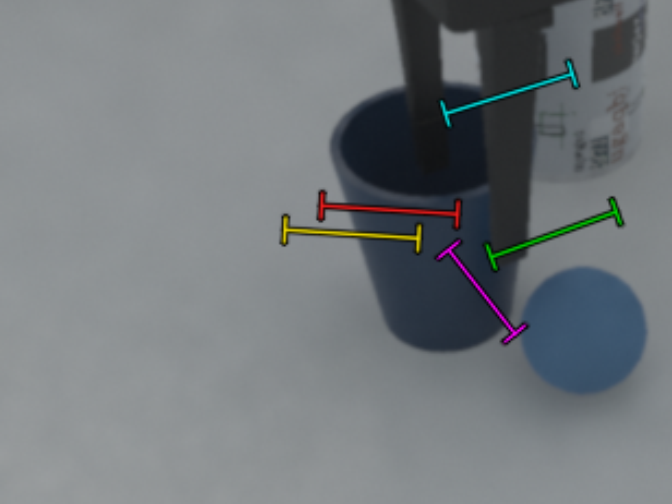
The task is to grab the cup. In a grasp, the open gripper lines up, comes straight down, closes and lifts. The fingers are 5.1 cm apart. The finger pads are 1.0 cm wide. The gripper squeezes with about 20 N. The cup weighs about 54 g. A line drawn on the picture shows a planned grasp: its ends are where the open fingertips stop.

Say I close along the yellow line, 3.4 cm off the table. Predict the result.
It's held firmly, and lifts cleanly.
